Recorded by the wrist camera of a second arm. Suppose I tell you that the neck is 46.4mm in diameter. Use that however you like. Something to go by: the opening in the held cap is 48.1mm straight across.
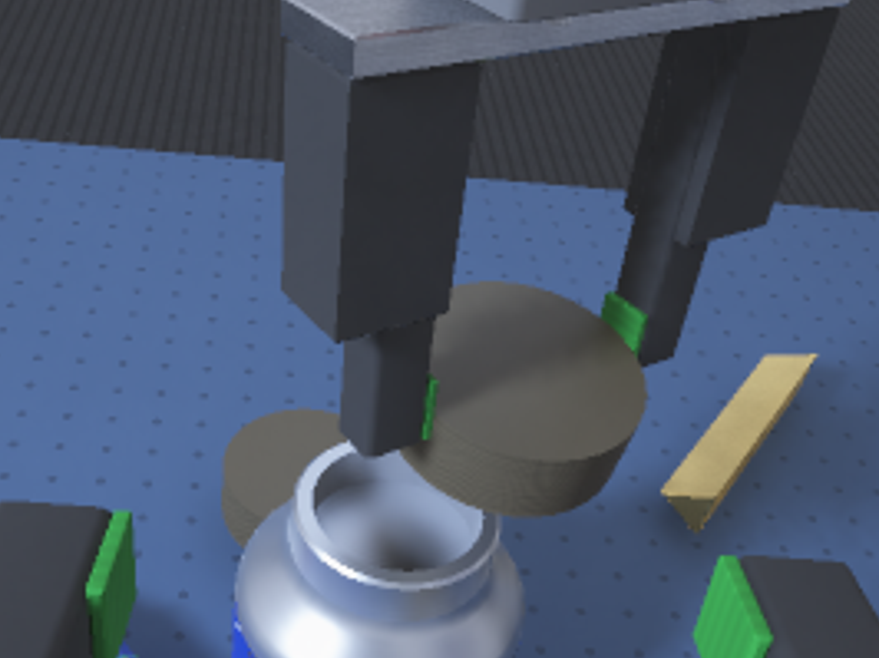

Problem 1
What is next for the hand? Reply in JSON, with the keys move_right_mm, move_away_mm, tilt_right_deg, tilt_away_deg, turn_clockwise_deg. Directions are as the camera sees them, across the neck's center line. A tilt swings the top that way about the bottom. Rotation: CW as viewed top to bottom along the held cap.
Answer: {"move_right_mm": -18.1, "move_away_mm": -19.7, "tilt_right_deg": -4, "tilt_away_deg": 5, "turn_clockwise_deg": 0}
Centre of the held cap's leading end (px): x=501, y=424
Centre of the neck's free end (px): x=397, y=505
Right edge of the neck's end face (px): x=496, y=528
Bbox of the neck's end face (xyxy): [297, 436, 497, 583]
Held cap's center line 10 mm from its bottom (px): x=513, y=392
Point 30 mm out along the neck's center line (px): x=418, y=401
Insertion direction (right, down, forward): [-0.11, 0.69, 0.71]
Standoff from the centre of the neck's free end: 13 mm
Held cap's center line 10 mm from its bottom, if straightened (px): x=511, y=389
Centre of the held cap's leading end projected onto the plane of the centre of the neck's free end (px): x=490, y=465
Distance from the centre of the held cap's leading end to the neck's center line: 27 mm
